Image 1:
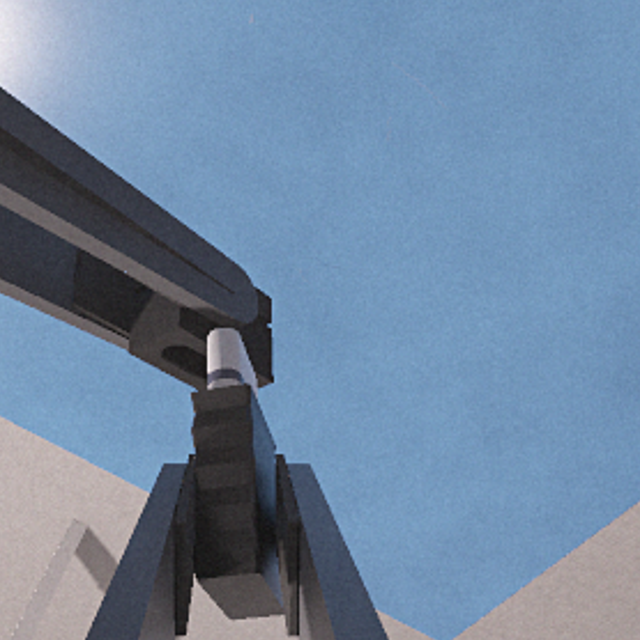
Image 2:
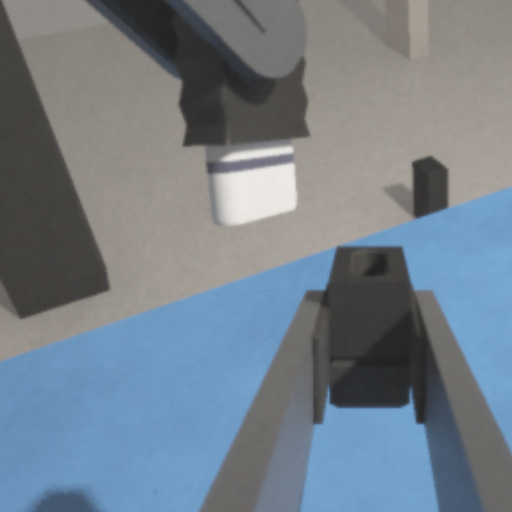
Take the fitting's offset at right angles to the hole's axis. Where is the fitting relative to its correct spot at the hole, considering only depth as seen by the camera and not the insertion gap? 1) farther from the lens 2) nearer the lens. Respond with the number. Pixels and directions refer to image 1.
2
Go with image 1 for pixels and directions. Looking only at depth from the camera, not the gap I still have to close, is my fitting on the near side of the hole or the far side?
It's on the near side.
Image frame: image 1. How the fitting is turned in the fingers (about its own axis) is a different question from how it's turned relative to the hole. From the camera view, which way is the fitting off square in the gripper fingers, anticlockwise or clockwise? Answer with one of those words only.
anticlockwise
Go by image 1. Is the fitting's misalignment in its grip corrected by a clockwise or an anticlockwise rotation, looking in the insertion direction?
Clockwise
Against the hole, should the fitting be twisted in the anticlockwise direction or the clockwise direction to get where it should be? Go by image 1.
anticlockwise
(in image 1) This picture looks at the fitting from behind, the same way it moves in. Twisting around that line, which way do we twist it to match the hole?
Counterclockwise.
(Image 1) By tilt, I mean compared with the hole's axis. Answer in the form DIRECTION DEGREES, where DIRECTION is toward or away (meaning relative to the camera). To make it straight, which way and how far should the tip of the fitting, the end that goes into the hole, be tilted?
toward 2
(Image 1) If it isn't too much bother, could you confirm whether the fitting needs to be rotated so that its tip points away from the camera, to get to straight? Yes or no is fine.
No
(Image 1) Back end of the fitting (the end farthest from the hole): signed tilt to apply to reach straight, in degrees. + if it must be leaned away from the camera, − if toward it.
2°
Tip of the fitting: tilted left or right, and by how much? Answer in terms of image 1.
Left by 2°
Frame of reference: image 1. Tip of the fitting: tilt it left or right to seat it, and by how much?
Right by 2°
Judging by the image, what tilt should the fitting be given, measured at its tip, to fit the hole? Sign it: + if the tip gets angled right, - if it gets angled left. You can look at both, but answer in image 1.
2°
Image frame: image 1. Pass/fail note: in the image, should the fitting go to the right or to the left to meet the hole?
To the left
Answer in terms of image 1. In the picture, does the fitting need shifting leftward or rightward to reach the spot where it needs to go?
It needs shifting leftward.
